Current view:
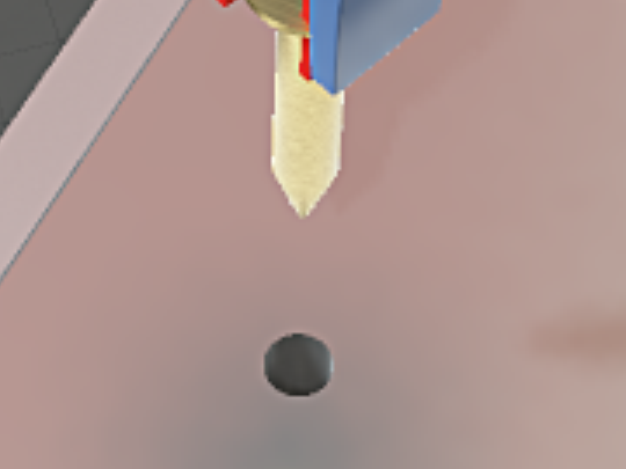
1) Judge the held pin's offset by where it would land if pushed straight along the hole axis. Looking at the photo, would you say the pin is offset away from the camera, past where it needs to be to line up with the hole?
Yes
